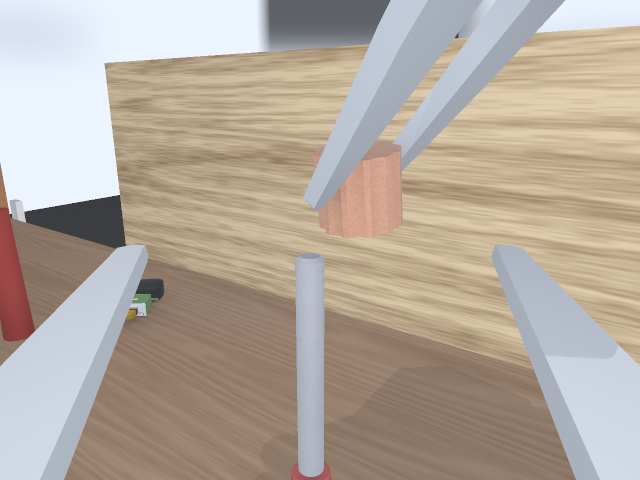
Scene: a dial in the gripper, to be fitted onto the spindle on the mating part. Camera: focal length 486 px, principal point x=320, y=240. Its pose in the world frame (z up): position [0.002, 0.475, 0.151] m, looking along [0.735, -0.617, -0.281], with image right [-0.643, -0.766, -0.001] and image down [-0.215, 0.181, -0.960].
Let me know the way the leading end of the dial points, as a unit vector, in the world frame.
[0.04, -0.14, -0.99]
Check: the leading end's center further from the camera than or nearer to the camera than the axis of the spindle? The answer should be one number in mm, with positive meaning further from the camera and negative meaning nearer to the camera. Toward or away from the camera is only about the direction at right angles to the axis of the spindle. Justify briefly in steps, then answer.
Leading end at x=360, y=222, spindle at x=309, y=255
Gap along the axis ≈ 3.5 mm
Pushed straight on, it lands at x=360, y=233
Its miss has a component of 22.4 px further from the camera
Scale that way ≈ 1.08 px/mm
Offset = 22.4 / 1.08 = 20.7 mm
Answer: 20.7
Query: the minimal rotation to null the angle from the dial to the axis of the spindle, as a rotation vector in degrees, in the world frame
[8, 2, 0]
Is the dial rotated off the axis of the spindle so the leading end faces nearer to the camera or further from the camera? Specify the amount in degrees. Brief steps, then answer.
Leading end at x=360, y=222
10 mm back along its center line: x=359, y=188
If it were straight, that would be at x=361, y=187
The difference has a component of 0.8 px nearer to the camera
At about 0.66 px/mm, that's 0.8 / 0.66 = 1.2 mm
Its tail end leans asin(1.2 / 10) = 7° that way, so its leading end points further from the camera
Answer: further, 7°
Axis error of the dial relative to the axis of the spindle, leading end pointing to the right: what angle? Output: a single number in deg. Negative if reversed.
4
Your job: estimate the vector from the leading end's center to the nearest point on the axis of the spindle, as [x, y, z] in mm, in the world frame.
[-6.3, 24.0, 0.0]
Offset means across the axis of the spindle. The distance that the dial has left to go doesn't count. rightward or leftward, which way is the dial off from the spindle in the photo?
rightward
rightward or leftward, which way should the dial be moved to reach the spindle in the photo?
leftward
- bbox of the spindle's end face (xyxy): [299, 252, 319, 259]
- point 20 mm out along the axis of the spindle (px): x=309, y=175
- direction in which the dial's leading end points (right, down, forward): [0.08, 0.92, 0.39]
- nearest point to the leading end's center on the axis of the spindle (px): x=309, y=242
